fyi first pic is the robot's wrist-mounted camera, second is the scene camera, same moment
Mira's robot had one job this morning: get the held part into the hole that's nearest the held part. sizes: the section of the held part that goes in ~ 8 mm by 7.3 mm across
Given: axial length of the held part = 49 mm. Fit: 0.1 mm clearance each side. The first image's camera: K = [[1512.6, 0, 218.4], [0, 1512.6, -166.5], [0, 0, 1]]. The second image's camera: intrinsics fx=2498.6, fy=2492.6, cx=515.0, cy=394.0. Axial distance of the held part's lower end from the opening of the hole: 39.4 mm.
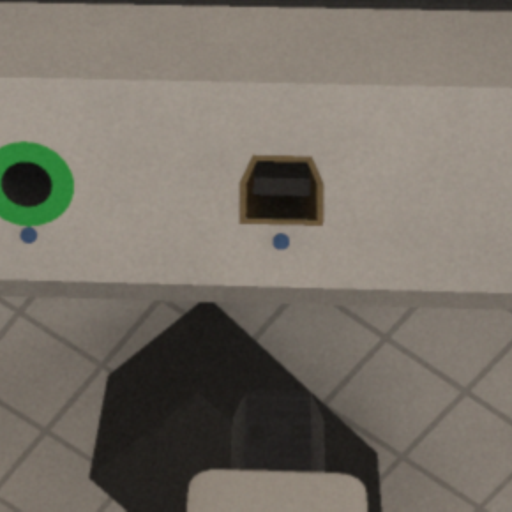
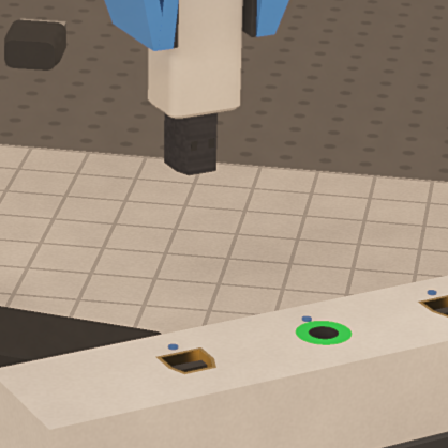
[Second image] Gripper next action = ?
It's lined up and straight, so push it straight in.
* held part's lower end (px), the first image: [278, 423]
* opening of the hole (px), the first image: [281, 190]
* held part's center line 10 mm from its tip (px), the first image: [277, 504]
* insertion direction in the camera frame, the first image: [0.05, -0.30, 0.95]
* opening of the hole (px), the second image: [189, 361]
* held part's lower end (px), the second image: [192, 167]
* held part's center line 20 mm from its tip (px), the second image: [194, 62]
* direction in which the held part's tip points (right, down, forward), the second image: [-0.07, 0.89, 0.45]
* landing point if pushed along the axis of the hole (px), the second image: [189, 361]
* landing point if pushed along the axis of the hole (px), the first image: [281, 189]

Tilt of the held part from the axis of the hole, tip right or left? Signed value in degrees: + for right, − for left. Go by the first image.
0

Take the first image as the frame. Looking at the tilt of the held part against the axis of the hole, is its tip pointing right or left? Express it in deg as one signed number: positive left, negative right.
0
